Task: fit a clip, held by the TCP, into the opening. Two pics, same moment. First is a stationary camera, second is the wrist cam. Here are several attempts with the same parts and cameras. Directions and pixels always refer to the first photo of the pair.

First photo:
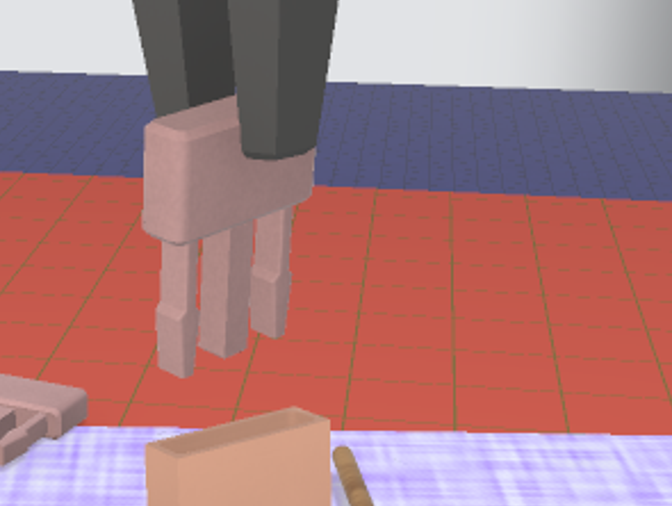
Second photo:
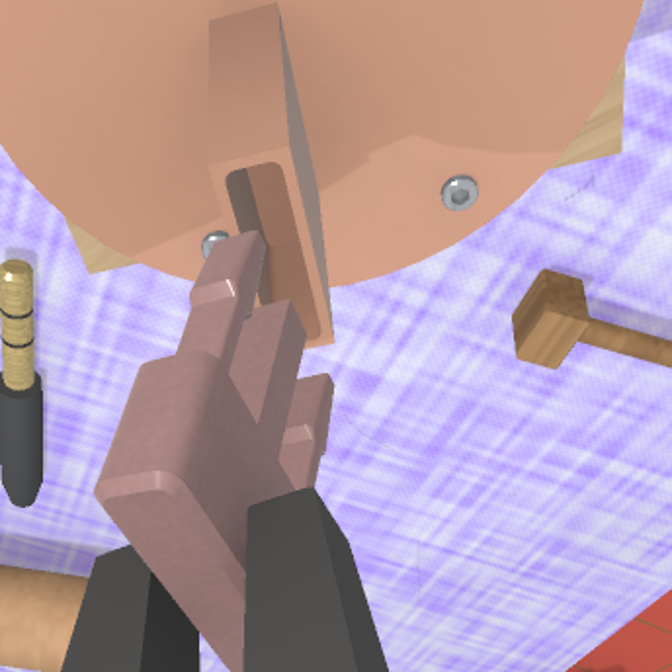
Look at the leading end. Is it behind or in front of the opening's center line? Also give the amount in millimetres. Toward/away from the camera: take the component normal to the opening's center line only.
1.2 mm in front
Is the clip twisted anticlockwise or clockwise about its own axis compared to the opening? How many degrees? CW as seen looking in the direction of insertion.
11 deg anticlockwise
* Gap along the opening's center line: 12.9 mm

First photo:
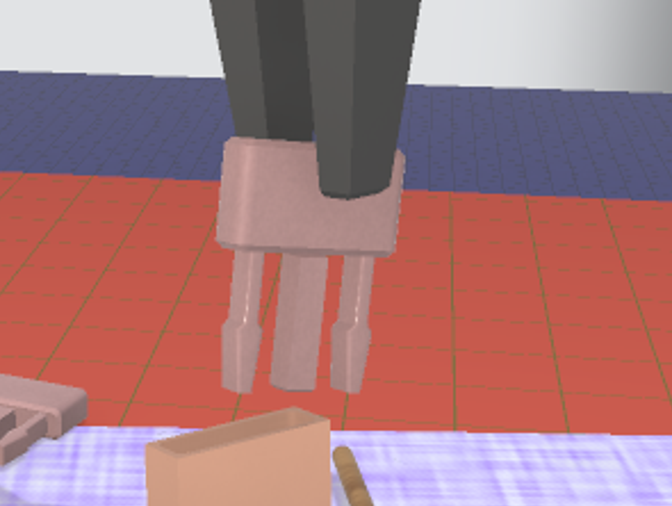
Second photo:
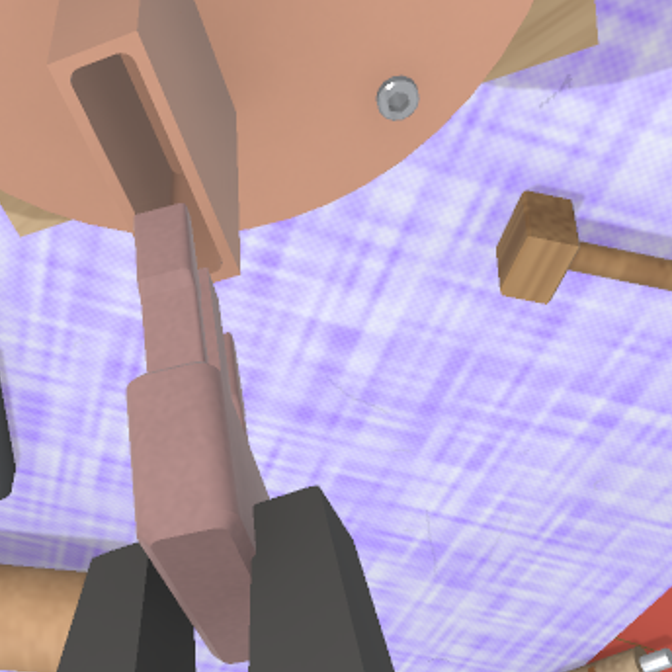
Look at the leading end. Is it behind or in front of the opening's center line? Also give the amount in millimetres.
5.8 mm behind
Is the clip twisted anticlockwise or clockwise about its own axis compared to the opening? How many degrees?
6 deg clockwise
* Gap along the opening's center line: 4.5 mm

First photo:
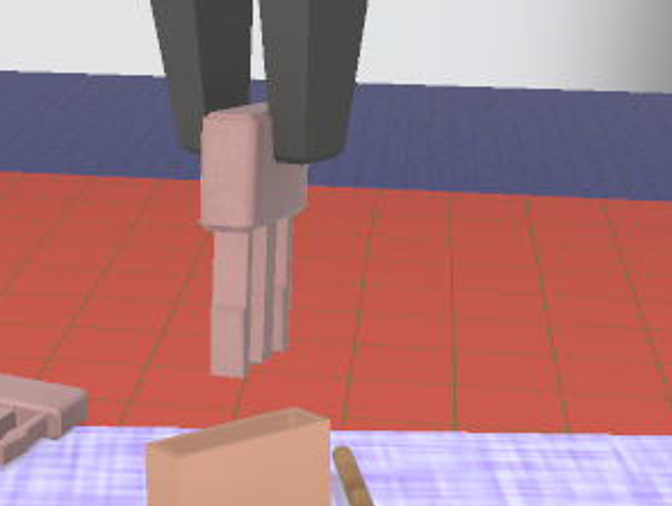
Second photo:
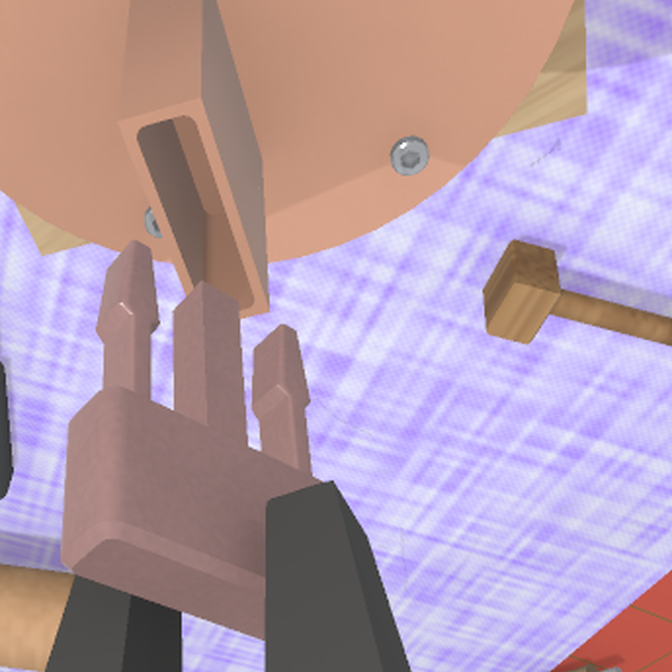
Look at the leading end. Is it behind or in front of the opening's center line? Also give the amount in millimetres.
1.4 mm behind
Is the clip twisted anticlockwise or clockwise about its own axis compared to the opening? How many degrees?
36 deg anticlockwise
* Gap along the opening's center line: 10.4 mm
